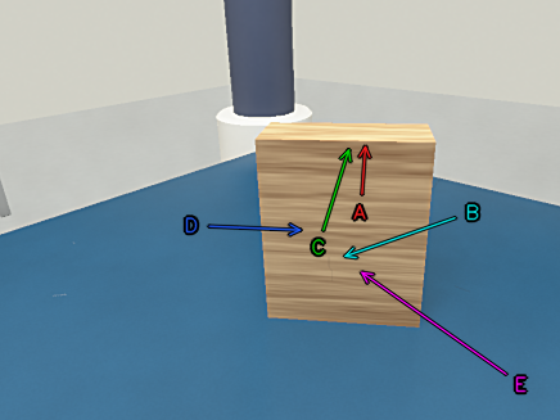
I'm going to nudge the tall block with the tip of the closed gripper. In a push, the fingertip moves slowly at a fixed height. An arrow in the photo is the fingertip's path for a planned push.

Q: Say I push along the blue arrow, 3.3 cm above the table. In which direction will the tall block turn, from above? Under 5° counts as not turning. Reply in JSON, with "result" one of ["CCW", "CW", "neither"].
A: {"result": "neither"}
